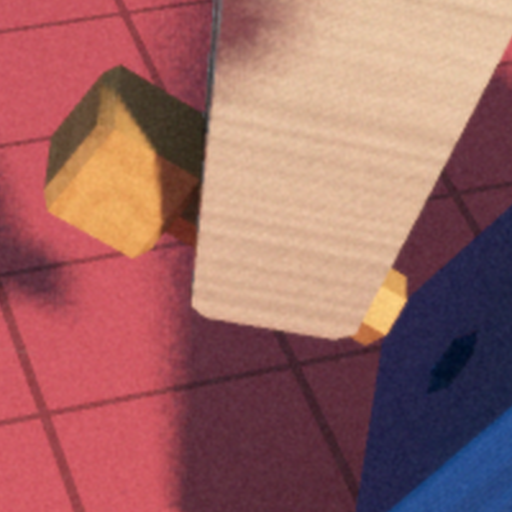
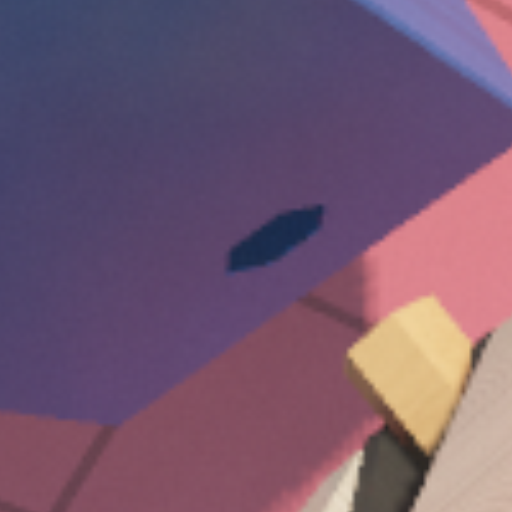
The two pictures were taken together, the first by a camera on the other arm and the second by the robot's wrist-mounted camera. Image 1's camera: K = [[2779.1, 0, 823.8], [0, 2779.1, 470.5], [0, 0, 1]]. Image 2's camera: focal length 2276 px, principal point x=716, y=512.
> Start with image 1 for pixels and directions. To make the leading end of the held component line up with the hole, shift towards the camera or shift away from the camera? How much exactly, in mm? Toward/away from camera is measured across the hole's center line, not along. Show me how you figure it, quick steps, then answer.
Image 1: tip at x=385, y=310, hole at x=452, y=361
Image 2: tip at x=387, y=333, hole at x=275, y=239
Let g be the gap along the axis, d the offset away from image 1's camera, and s the offset downward in image 1
s ≈ -0.1 mm
In image 1 it looks 7.3 mm out along the axis: 0.94 g + 0.35 d = 7.3
In image 2 it looks 2.6 mm across the axis (right is positive): -0.7 d + 0.72 s = 2.6
Solving: g = 9.2 mm, d = -3.8 mm
So: Away, 3.8 mm

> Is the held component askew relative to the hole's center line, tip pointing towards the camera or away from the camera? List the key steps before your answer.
If it were straight, the held component would be seen about 71° from end-on
It's seen about 68° from end-on
Its rear end leans 71 - 68 = 3° towards the camera, so its tip points away from the camera
So: Away

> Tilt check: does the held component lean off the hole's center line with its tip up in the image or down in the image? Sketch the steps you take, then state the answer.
Tip at x=385, y=310
30 mm back along its center line: x=87, y=138
If it were straight, that would be at x=105, y=103
The difference has a component of 39.4 px down in the image
At about 12.16 px/mm, that's 39.4 / 12.16 = 3.2 mm
Its rear end leans asin(3.2 / 30) = 6° that way, so its tip points up in the image
So: Up

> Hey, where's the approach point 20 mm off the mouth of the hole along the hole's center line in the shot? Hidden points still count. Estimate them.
x=277, y=232

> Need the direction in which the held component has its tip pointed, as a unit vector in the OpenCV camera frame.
[0.73, 0.44, 0.52]

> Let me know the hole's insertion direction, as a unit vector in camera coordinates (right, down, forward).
[0.70, 0.55, 0.46]

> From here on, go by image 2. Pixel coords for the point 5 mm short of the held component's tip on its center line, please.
x=441, y=400

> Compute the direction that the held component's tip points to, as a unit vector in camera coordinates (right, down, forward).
[-0.63, -0.77, 0.08]

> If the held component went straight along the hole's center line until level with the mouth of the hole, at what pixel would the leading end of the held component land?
x=305, y=203

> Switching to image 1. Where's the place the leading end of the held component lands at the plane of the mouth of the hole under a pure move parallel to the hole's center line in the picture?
x=464, y=370
